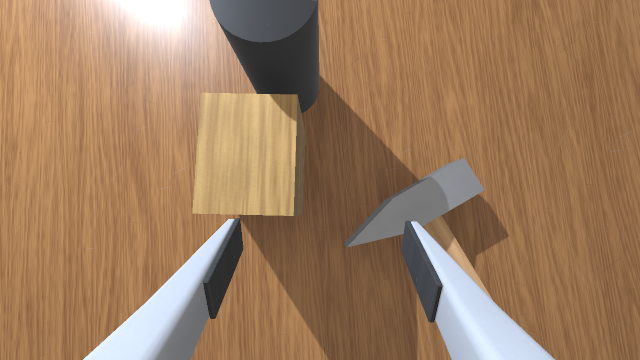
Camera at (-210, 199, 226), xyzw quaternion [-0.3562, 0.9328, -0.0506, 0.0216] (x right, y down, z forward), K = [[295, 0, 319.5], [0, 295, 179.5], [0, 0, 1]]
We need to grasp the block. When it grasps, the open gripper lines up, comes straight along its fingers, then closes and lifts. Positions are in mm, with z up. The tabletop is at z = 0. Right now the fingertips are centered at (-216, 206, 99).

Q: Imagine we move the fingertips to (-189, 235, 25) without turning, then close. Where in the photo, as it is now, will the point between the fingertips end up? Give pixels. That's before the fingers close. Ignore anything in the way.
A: (262, 231)

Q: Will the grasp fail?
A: Yes.
